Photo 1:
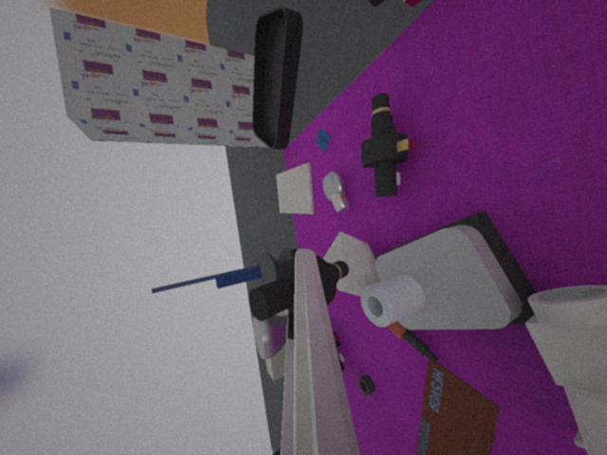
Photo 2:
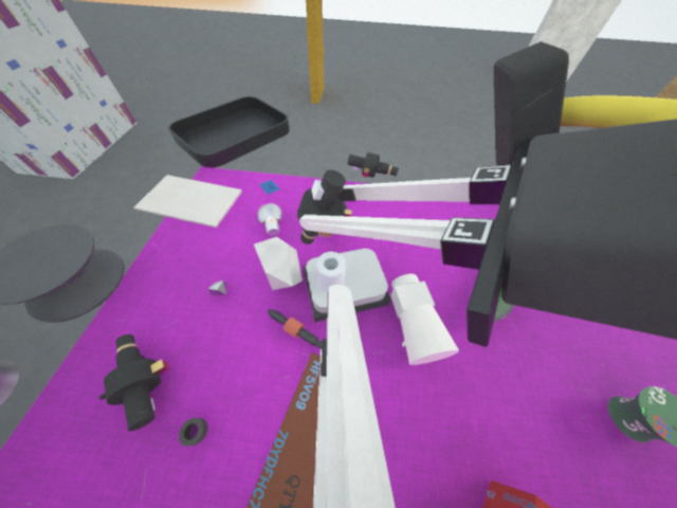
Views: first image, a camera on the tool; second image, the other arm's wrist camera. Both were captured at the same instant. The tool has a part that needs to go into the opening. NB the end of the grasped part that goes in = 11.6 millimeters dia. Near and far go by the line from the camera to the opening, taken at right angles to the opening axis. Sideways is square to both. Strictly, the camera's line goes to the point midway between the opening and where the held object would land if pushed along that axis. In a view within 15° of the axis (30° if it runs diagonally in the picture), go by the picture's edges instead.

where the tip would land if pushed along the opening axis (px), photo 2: (306, 240)
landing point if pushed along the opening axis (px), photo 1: (344, 267)
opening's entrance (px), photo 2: (331, 263)
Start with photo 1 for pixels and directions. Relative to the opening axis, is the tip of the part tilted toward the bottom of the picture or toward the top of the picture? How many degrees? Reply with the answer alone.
up, 6.3°
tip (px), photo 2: (306, 239)
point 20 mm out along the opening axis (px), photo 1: (348, 317)
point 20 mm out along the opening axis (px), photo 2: (331, 249)
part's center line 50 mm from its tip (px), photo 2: (325, 198)
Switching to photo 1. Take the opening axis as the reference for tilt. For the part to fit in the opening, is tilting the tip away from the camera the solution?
No
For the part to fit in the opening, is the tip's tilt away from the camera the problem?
Yes
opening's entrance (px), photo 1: (374, 306)
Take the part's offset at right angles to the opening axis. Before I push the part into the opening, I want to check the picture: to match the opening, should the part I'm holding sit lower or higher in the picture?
lower
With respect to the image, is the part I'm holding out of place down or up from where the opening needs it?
up
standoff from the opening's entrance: 2.0 mm
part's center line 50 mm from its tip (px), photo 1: (288, 291)
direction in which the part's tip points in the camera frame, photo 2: [-0.36, 0.52, 0.78]
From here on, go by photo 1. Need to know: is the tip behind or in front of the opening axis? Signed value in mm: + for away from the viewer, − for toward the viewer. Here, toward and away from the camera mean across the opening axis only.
14.2
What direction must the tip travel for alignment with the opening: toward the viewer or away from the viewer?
toward
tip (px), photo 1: (341, 268)
